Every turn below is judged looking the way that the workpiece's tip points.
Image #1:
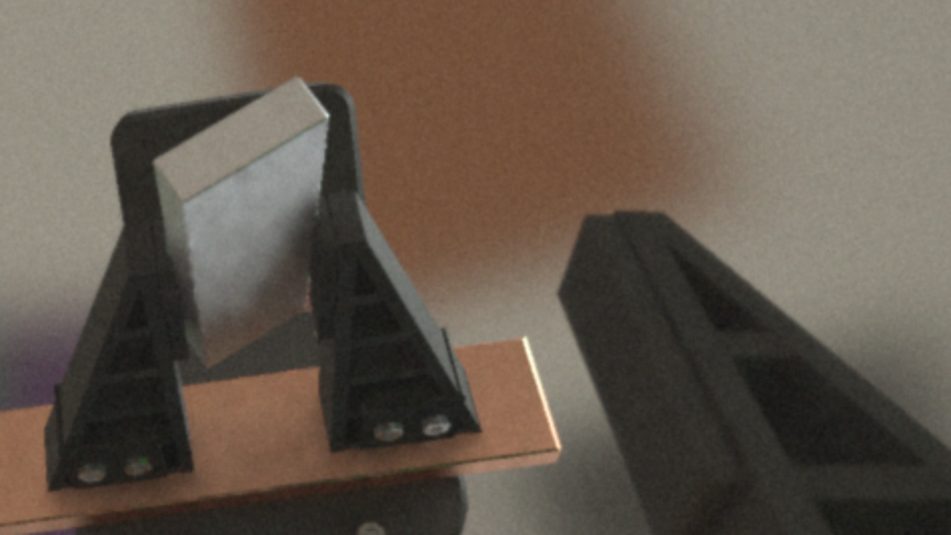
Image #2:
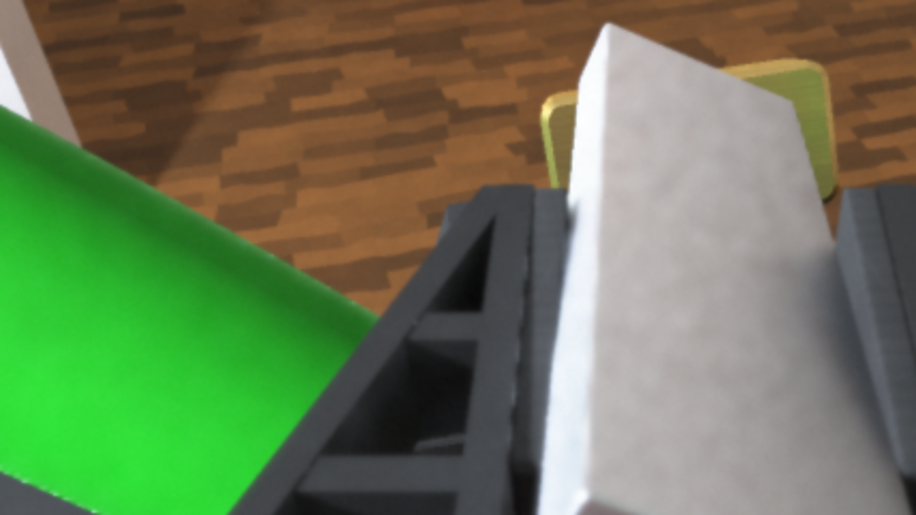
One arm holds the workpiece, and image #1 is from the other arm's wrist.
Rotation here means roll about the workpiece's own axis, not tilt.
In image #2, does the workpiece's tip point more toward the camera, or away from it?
away

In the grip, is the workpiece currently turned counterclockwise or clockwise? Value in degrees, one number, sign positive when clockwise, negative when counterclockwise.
24
